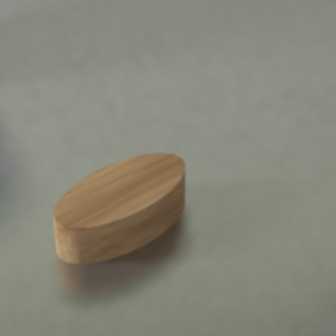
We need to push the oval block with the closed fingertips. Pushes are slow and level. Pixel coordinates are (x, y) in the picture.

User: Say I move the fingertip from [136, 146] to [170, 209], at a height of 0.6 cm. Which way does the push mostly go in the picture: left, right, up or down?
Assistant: down

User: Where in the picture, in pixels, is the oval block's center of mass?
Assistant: [121, 207]

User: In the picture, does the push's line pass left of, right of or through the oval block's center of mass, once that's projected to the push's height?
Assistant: Right of it

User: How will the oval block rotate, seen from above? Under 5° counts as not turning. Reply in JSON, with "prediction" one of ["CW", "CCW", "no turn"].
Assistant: {"prediction": "CW"}
